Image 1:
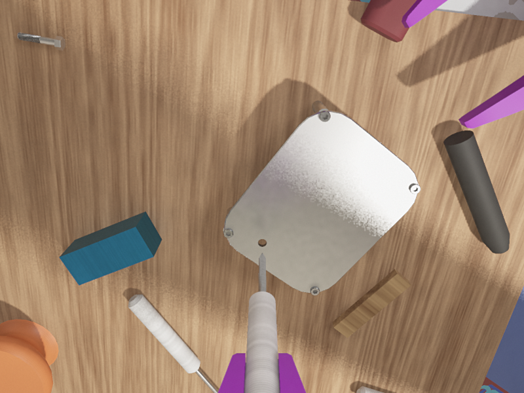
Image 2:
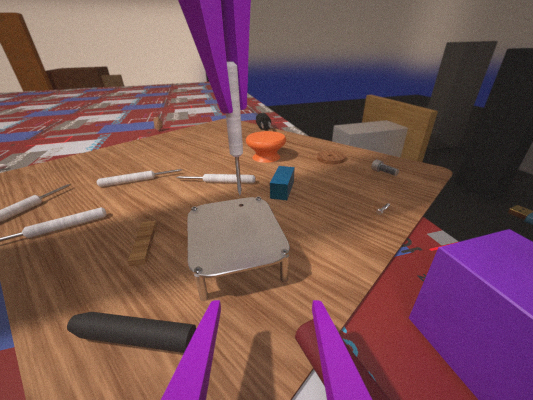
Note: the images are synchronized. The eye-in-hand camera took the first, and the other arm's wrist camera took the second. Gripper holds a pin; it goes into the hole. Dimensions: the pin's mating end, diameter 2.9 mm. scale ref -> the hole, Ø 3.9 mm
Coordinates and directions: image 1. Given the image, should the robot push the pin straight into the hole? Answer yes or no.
Yes. It's lined up and straight, so slide it straight in.
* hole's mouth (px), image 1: [262, 242]
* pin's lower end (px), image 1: [262, 253]
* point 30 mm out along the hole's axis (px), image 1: [262, 282]
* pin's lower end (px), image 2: [240, 195]
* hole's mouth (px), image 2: [241, 205]
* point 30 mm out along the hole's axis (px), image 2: [238, 168]
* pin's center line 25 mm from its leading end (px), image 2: [237, 164]
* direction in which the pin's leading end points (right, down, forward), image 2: [0.02, 0.86, 0.51]
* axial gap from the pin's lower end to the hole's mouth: 8.4 mm
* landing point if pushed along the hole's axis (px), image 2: [240, 205]
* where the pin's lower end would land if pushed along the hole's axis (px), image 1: [262, 243]
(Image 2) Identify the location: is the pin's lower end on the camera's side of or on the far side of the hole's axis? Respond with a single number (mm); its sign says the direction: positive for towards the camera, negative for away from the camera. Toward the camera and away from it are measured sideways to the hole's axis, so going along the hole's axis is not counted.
-0.2
